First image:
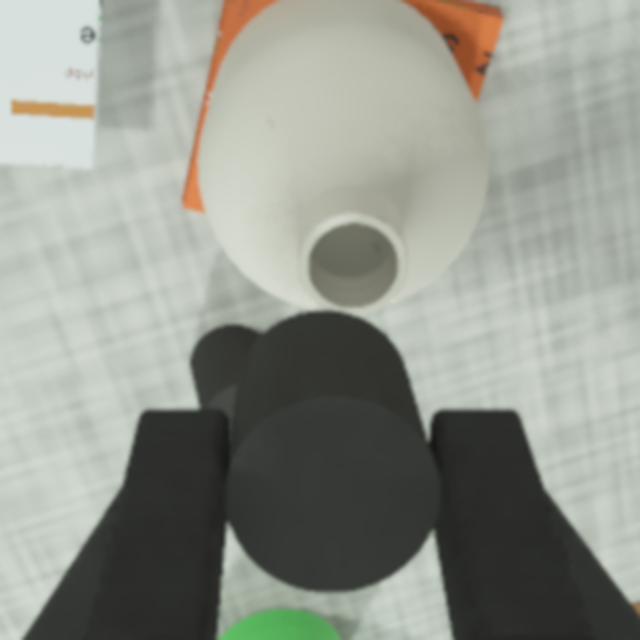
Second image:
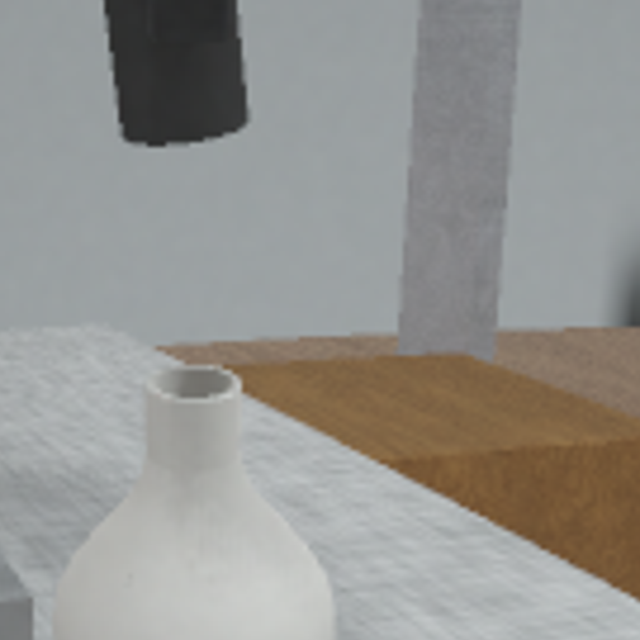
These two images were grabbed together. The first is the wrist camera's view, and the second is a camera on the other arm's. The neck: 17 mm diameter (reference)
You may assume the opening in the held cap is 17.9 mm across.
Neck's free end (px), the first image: (353, 266)
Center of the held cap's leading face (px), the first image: (323, 393)
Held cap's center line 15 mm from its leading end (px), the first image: (327, 441)
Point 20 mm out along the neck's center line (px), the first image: (358, 319)
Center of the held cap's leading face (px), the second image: (185, 129)
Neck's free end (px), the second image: (193, 382)
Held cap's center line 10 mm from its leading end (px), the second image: (178, 69)
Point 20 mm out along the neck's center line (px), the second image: (194, 274)
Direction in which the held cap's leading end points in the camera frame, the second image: [0.07, 0.82, 0.57]
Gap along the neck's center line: 47 mm
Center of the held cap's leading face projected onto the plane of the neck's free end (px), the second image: (182, 395)
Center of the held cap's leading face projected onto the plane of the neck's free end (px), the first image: (318, 250)
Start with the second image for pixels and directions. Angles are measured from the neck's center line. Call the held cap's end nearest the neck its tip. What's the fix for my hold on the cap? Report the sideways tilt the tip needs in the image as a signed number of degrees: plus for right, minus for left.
-8°
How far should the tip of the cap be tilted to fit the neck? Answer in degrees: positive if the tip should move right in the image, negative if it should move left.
-8°
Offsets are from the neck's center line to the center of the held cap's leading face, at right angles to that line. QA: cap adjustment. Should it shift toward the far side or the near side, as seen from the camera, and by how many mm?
Far side, 6 mm
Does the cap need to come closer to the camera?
No.
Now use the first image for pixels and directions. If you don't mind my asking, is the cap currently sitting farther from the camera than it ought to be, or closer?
closer
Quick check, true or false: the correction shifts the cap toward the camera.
False
